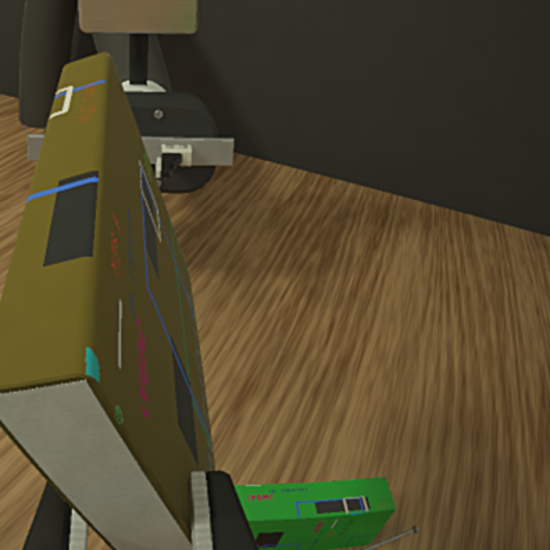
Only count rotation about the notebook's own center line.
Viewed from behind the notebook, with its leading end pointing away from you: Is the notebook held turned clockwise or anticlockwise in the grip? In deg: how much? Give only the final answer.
20° anticlockwise
